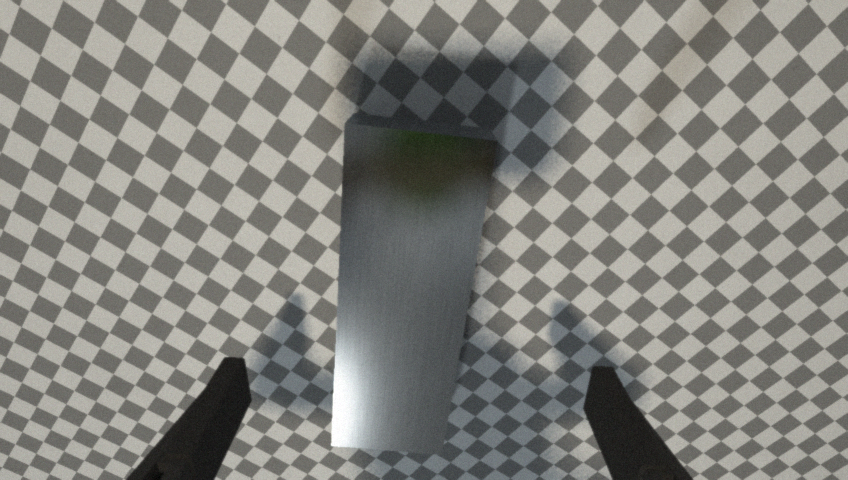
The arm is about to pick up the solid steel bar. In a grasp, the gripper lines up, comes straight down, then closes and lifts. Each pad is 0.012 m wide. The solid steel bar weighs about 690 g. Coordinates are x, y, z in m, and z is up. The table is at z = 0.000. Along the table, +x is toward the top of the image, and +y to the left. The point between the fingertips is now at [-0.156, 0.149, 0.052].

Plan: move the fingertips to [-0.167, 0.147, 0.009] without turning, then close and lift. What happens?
It's held firmly, and lifts cleanly.
